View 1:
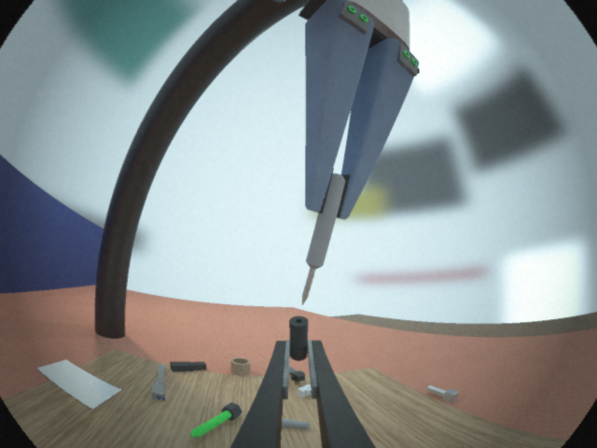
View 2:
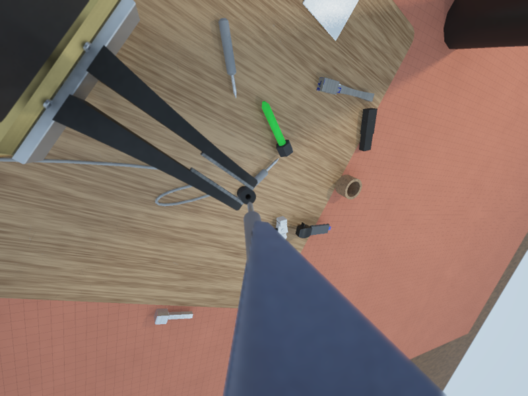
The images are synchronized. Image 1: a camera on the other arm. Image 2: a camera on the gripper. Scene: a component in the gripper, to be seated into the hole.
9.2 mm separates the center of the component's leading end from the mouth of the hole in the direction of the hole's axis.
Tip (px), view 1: (302, 305)
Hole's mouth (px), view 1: (298, 320)
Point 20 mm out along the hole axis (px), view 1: (298, 287)
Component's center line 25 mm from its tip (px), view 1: (315, 259)
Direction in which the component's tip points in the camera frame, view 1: [-0.25, 0.97, 0.04]
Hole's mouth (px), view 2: (248, 196)
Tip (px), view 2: (249, 201)
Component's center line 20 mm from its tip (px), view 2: (251, 216)
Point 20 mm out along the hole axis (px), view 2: (252, 200)
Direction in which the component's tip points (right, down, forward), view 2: [-0.10, -0.37, 0.92]
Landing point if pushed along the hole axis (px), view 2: (247, 200)
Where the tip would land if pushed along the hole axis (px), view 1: (302, 320)
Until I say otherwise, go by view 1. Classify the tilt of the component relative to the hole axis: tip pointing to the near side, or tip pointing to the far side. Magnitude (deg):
6° to the near side
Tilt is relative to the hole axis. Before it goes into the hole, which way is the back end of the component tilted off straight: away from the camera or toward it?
The back end is tilted 6° away from the camera.
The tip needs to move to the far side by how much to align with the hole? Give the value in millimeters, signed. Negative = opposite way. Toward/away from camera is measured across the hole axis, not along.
-0.9
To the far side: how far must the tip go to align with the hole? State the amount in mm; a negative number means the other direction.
-0.9
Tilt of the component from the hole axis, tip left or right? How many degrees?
14° left
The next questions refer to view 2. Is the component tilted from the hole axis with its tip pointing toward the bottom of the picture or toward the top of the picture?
Up
